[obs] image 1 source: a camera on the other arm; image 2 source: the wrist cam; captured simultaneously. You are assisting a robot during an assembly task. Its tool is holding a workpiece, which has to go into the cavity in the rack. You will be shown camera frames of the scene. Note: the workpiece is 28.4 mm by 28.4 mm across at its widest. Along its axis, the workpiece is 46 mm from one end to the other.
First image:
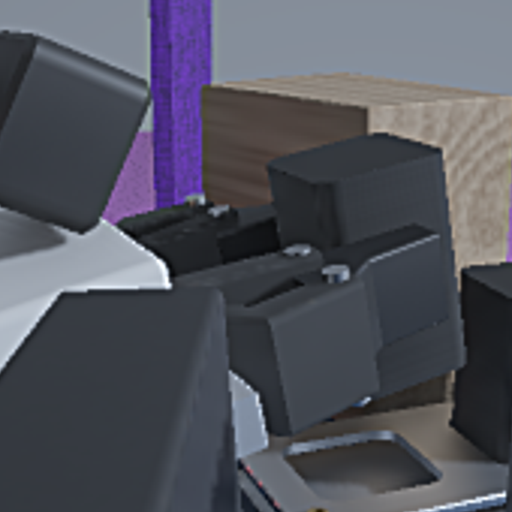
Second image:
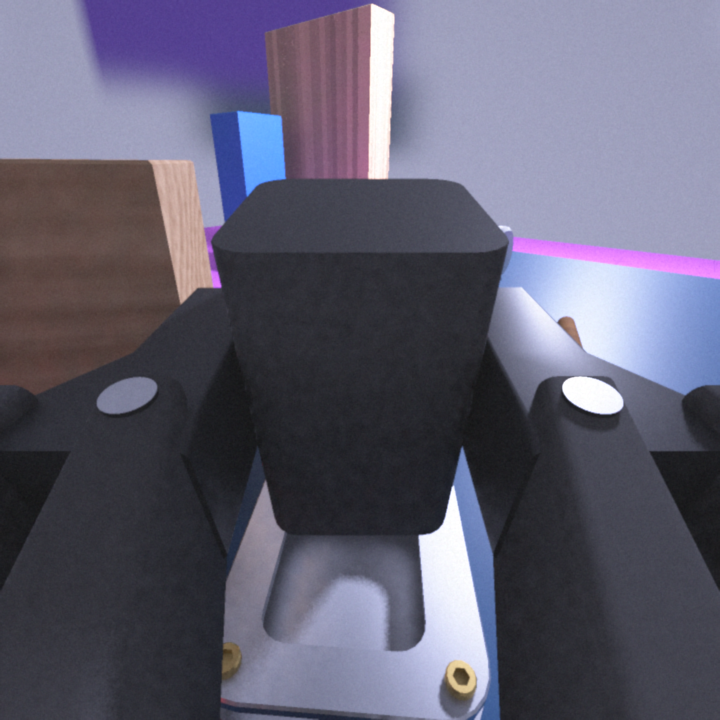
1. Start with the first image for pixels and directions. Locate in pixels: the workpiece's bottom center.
(382, 362)
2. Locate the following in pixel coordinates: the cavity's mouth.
(360, 463)
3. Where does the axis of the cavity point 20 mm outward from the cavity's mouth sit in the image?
(362, 380)
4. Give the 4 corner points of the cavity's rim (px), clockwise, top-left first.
(274, 447), (391, 427), (451, 480), (324, 505)
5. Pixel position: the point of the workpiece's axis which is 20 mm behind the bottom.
(370, 276)
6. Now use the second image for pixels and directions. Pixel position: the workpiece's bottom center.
(360, 462)
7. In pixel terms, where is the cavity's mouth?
(348, 567)
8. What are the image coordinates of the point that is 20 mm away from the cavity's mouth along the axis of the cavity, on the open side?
(347, 494)
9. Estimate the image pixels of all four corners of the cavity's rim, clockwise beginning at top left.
(292, 506), (417, 513), (428, 654), (254, 640)
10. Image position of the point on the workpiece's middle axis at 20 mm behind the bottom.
(360, 379)
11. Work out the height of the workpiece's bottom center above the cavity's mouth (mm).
24.3
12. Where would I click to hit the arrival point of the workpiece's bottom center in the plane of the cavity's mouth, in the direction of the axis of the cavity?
(358, 551)
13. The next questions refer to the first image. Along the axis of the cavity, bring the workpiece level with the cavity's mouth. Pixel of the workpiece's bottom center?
(379, 464)
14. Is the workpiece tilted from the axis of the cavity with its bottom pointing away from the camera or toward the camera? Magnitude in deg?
4° away
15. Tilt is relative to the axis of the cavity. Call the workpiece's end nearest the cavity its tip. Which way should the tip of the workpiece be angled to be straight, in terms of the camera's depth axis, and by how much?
Toward the camera, 4°
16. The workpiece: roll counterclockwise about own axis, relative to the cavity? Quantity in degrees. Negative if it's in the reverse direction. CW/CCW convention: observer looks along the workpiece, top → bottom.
4
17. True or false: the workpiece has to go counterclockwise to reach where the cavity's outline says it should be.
False.
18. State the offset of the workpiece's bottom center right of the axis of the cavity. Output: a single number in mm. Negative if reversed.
4.3
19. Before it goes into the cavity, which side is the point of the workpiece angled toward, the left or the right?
It's angled toward the right.
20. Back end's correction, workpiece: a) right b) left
a
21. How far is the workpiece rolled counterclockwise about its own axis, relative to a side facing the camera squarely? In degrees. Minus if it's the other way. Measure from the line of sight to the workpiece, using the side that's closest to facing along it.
26
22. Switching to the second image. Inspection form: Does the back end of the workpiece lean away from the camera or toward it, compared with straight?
The back end leans 10° toward the camera.
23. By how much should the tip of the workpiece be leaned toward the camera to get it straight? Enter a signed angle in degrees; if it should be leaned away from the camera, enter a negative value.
10°
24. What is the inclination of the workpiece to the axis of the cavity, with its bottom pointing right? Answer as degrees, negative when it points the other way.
1
